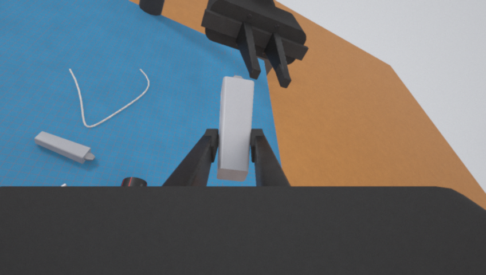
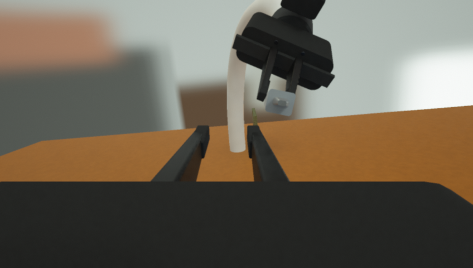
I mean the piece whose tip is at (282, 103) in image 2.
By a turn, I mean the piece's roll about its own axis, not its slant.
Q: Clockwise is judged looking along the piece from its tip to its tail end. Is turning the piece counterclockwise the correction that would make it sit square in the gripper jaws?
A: No

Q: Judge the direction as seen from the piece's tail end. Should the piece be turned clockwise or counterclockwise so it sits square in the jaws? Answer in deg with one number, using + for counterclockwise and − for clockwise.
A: 11

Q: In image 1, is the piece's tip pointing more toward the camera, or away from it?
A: Away

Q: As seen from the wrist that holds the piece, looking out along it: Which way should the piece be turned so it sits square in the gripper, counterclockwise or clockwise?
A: Counterclockwise
